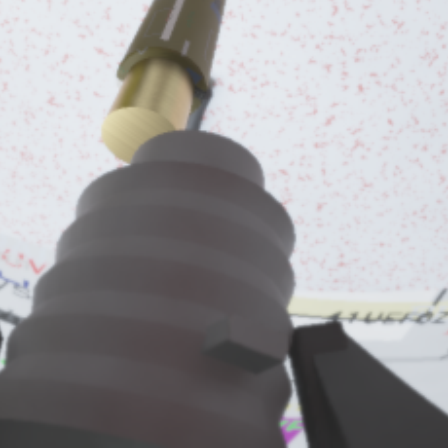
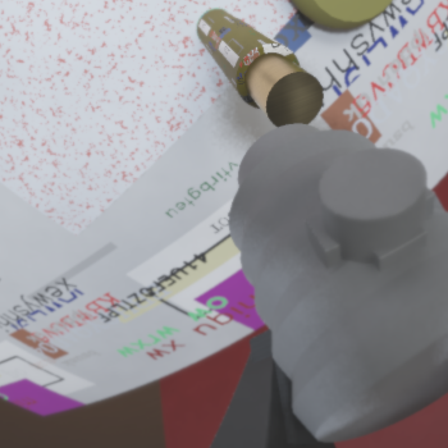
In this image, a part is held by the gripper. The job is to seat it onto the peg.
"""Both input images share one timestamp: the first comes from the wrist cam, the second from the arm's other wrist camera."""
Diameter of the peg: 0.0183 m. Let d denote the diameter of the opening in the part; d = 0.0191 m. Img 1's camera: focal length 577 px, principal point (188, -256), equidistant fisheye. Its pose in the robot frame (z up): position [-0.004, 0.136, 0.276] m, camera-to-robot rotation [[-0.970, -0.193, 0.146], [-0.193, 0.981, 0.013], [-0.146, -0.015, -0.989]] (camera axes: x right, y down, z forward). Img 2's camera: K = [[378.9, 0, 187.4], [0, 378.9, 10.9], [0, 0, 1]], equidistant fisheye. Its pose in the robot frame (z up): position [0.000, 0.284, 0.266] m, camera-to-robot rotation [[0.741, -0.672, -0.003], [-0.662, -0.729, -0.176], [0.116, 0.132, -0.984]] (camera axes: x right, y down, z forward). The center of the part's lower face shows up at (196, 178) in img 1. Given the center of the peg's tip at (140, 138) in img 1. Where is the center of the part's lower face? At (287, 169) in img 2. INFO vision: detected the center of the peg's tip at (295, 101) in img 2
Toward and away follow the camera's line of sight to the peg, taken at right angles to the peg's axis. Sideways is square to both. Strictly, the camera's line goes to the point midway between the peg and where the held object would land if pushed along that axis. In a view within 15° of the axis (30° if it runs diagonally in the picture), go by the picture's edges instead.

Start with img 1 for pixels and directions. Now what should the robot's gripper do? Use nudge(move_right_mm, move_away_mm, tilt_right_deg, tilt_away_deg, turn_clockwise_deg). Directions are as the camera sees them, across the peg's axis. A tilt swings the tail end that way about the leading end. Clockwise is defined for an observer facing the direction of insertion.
nudge(-13.8, 5.6, 0, 0, 0)
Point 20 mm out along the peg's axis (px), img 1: (117, 194)
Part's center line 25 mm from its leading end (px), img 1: (175, 267)
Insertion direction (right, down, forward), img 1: [0.15, 0.02, 0.99]
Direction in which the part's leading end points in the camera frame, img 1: [0.15, 0.02, 0.99]
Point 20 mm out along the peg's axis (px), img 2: (325, 130)
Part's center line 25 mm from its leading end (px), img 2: (326, 226)
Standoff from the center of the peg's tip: 14.6 mm
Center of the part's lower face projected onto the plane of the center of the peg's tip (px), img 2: (270, 144)
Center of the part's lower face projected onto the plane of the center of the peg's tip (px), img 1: (205, 137)
